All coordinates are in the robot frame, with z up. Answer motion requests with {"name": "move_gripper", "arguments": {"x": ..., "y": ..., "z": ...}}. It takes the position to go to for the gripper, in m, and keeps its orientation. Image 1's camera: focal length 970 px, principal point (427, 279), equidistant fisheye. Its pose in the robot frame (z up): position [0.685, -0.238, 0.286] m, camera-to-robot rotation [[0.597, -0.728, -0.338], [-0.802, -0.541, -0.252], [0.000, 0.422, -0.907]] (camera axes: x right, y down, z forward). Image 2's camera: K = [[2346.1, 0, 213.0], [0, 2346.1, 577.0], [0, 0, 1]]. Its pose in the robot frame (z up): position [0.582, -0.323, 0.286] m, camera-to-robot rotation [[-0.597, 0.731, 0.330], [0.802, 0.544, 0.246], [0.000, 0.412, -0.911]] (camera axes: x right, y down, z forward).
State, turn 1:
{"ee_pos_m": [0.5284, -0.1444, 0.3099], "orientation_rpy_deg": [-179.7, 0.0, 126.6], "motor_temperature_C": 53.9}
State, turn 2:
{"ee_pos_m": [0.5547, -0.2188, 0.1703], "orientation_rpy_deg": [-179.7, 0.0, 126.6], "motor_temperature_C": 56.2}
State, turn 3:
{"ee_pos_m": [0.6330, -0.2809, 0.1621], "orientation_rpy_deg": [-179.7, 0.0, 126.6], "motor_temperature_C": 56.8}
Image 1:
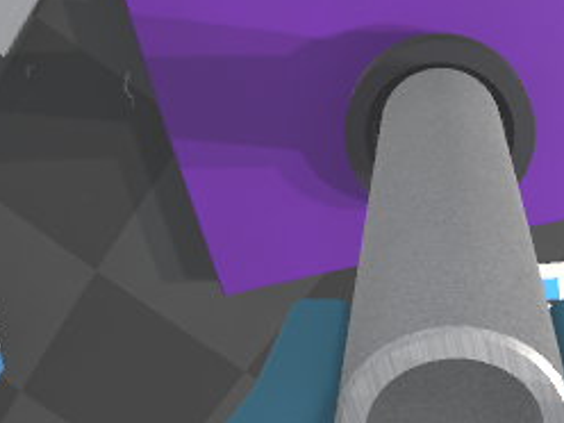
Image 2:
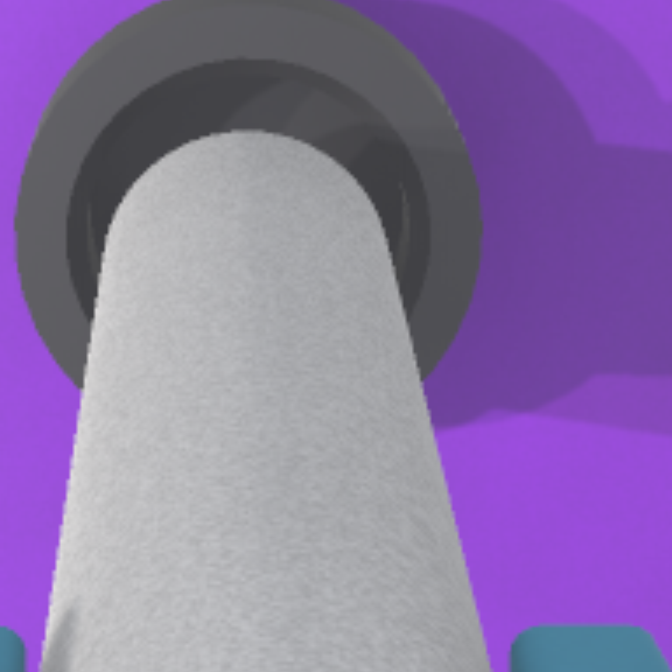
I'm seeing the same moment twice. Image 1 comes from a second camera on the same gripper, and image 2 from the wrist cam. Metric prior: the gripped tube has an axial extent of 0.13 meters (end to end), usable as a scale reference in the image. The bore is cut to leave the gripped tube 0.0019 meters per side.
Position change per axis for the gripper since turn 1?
[0.1046, -0.1365, -0.1478]

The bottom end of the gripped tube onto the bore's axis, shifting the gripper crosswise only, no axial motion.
{"name": "move_gripper", "arguments": {"x": 0.6306, "y": -0.2824, "z": 0.1621}}
